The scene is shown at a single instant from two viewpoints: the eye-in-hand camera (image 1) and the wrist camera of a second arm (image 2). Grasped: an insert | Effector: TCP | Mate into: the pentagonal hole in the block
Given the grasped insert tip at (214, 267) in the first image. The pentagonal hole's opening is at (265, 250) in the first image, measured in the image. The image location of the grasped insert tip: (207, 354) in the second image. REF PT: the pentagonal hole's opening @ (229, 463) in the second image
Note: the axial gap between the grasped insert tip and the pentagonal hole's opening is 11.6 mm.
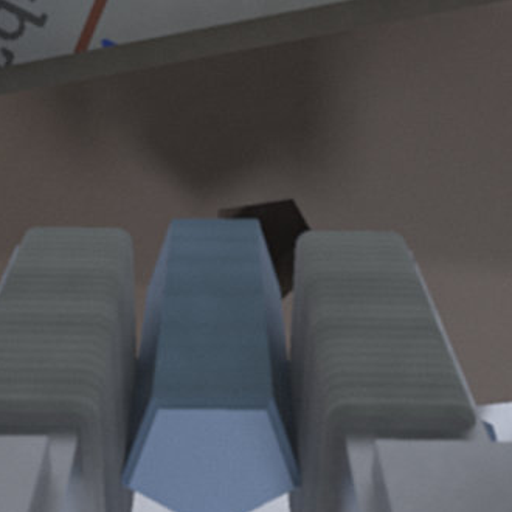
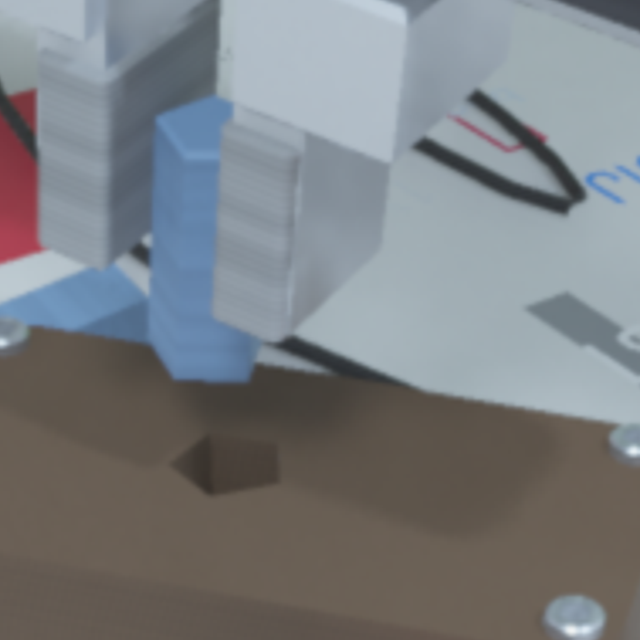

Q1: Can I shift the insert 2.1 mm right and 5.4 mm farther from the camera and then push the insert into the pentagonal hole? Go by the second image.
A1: No. That move goes the wrong way. Swing the insert's rear end 4° left and 5° farther from the camera, pivoting on its tip. Twist it 13° counterclockwise, as seen from its rear end. Shift the insert 2.1 mm right and 5.4 mm closer to the camera. Then push it straight in.
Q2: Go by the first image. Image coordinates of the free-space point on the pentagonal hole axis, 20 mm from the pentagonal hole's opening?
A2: (251, 341)
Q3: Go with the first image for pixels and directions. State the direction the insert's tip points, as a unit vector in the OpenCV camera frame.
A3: [0.00, -0.47, 0.89]
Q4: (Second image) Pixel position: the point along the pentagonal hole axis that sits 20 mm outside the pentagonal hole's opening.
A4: (224, 314)
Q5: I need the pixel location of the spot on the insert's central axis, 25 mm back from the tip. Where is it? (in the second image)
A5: (217, 165)
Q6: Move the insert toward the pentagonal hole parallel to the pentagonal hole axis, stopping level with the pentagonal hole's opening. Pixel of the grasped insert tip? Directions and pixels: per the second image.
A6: (210, 439)
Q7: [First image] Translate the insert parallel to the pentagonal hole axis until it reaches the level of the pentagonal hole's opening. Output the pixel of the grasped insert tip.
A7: (225, 221)
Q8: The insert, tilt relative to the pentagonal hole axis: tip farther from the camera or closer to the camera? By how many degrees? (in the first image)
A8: closer, 1°
